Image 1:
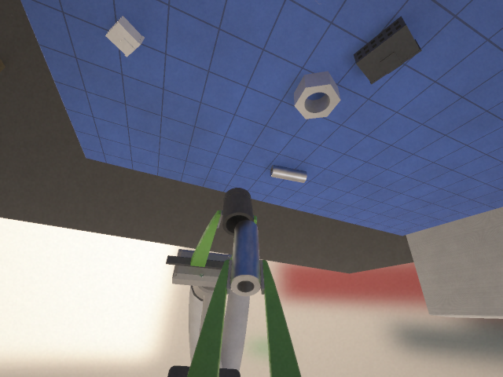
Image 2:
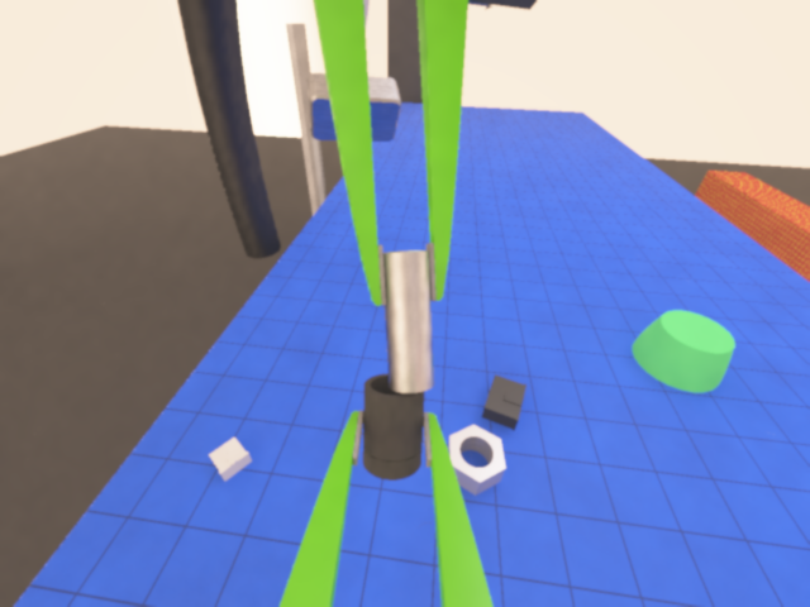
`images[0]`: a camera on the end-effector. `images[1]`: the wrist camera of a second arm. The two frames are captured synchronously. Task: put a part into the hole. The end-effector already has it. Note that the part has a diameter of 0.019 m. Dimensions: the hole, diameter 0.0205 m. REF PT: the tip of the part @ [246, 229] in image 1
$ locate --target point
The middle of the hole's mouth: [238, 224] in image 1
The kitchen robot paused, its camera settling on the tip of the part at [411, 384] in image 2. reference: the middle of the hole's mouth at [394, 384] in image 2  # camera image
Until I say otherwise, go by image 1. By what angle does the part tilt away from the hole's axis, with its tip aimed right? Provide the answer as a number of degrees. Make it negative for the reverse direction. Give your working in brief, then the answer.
Tip at [246, 229]
50 mm back along its center line: [245, 279]
If it were straight, that would be at [250, 284]
The difference has a component of 4.9 px left
At about 1.59 px/mm, that's 4.9 / 1.59 = 3.1 mm
Its rear end leans asin(3.1 / 50) = 4° that way, so its tip points right
Final answer: 4

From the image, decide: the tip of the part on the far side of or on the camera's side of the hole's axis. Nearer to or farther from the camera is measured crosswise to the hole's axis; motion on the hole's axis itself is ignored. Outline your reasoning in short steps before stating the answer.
Image 1: tip at [246, 229], hole at [238, 224]
Image 2: tip at [411, 384], hole at [394, 384]
Let g be the gap along the axis, d the offset away from image 1's camera, and s the offset to the right in image 1
s ≈ 6.2 mm
In image 1 it looks 4.1 mm out along the axis: 0.68 g + 0.74 d - 0.02 s = 4.1
In image 2 it looks 0.2 mm out along the axis: 0.92 g - 0.38 d + 0.11 s = 0.2
Solving: g = 1.3 mm, d = 4.5 mm
Final answer: far side

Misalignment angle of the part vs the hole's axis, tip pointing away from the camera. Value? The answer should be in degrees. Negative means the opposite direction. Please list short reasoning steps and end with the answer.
If it were straight, the part would be seen about 44° from end-on
It's seen about 38° from end-on
Its rear end leans 44 - 38 = 6° towards the camera, so its tip points away from the camera
Final answer: 6
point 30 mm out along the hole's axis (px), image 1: [239, 254]
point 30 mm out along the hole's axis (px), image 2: [396, 315]
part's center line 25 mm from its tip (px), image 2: [408, 325]
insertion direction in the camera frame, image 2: [-0.04, 0.98, 0.19]
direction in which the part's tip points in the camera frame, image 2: [0.05, 0.99, 0.11]
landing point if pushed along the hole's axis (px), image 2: [411, 387]
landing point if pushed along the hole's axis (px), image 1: [246, 228]

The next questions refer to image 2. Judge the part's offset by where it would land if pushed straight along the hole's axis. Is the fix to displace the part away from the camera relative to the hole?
Yes

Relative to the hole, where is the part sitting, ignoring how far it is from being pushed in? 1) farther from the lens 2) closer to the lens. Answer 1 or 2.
2
